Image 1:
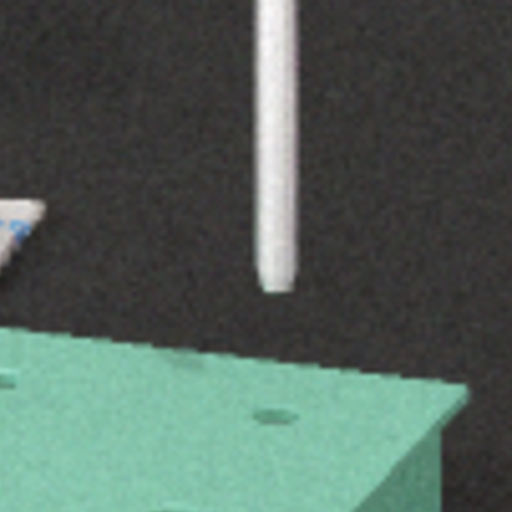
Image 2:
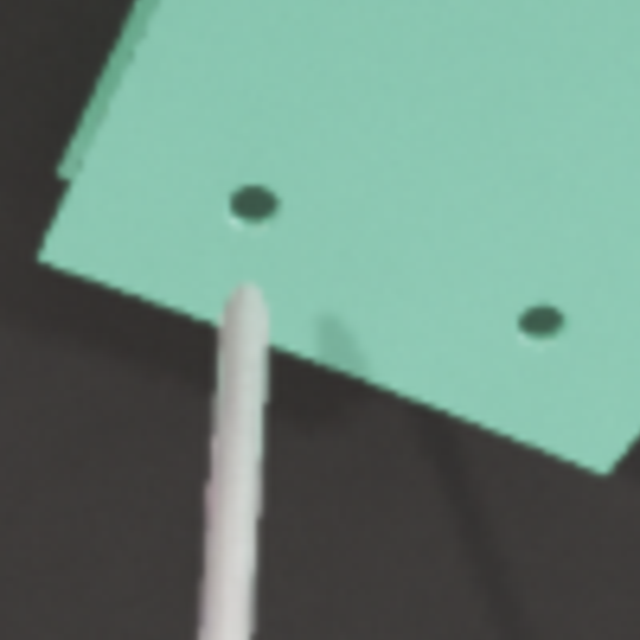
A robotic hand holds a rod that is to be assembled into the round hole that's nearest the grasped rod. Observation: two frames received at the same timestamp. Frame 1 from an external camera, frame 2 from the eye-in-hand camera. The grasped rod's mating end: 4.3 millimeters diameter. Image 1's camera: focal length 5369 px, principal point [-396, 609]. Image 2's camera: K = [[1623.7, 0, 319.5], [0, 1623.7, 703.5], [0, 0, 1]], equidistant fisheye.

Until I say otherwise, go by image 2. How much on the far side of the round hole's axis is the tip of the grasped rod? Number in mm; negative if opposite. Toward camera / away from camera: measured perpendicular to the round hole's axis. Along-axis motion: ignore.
0.0
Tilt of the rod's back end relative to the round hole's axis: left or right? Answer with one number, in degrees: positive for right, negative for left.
-0.5
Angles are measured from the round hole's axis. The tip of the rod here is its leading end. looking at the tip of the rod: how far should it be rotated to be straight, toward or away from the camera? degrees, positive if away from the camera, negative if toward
+22.3°
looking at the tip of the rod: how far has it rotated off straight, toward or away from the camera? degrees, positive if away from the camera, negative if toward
-22.3°
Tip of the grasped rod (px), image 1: [277, 292]
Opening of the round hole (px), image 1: [276, 413]
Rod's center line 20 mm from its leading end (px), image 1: [276, 108]
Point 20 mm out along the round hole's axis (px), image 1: [275, 241]
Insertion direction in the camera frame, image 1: [0.05, 0.92, 0.39]
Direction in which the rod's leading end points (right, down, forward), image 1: [0.01, 1.00, 0.02]
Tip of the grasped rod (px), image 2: [246, 292]
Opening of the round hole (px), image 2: [253, 208]
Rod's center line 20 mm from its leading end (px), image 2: [234, 488]
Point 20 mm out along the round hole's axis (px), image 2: [246, 331]
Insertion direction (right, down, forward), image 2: [0.00, -0.78, 0.63]
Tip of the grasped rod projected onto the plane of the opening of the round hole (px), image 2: [251, 208]
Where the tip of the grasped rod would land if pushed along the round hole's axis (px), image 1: [277, 413]
